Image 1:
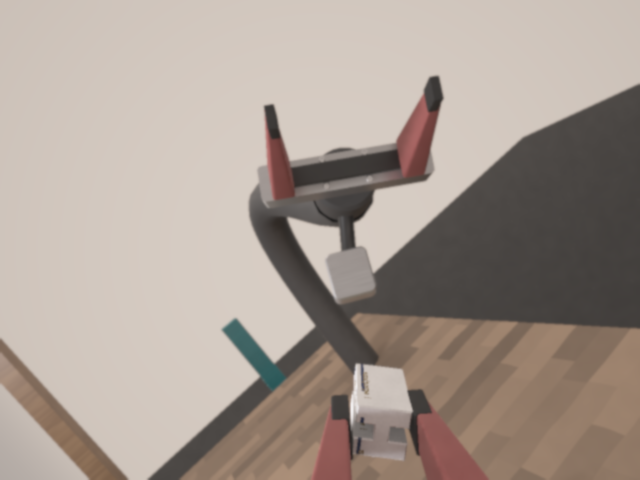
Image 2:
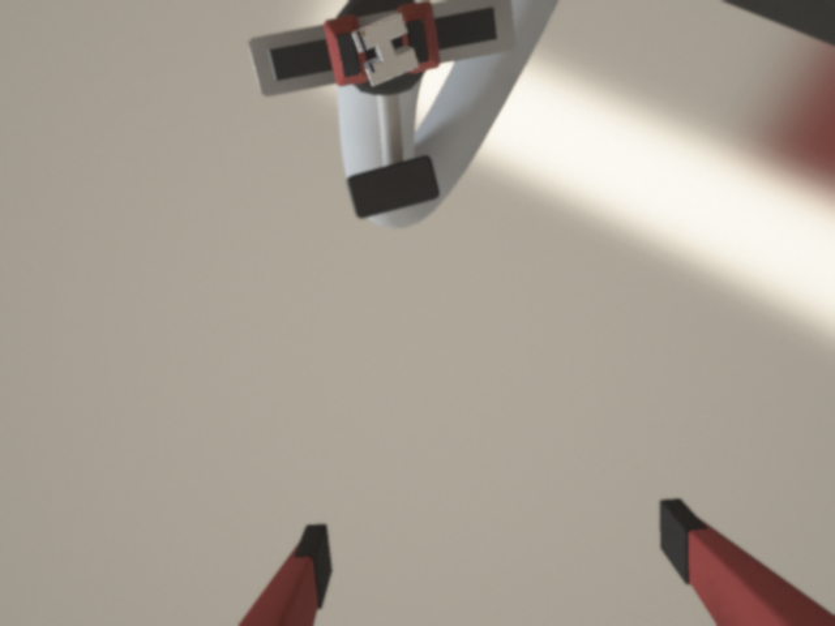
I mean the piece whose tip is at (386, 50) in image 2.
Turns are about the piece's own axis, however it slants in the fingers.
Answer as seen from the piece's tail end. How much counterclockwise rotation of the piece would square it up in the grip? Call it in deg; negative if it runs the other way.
11
